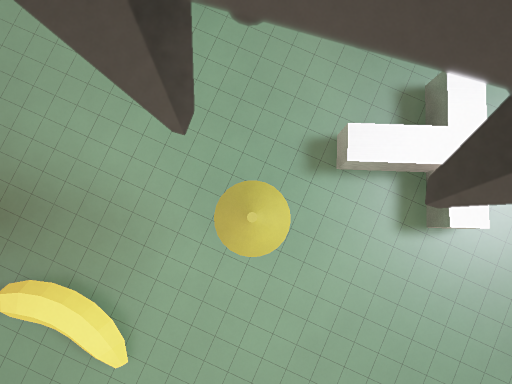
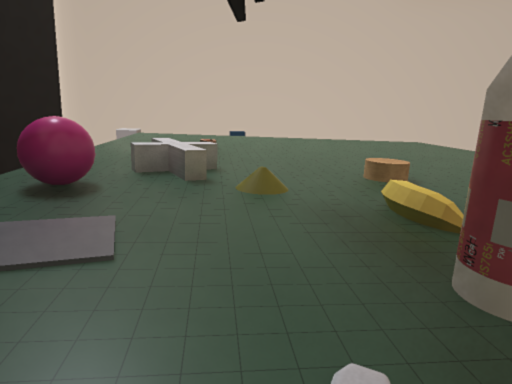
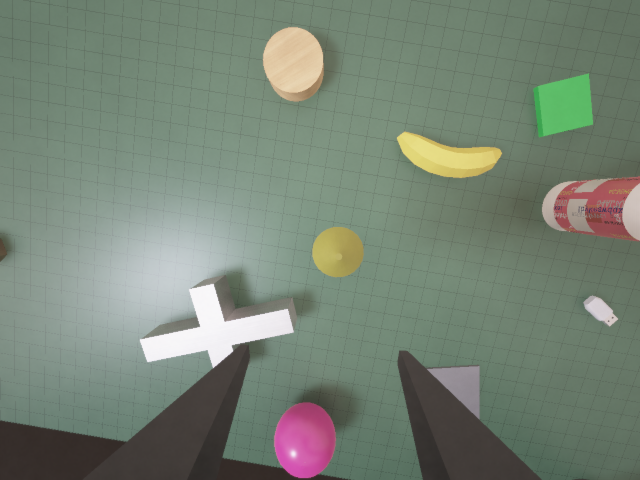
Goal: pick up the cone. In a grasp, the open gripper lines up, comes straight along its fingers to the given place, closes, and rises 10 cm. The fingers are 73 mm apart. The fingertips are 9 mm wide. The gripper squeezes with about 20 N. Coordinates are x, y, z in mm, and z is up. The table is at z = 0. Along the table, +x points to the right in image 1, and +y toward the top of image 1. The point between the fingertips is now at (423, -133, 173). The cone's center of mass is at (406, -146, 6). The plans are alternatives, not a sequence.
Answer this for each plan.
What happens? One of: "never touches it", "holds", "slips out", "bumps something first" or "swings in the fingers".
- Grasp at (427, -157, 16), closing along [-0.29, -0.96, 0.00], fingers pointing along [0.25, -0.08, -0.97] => never touches it
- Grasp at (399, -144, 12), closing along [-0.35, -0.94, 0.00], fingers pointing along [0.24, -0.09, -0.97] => slips out
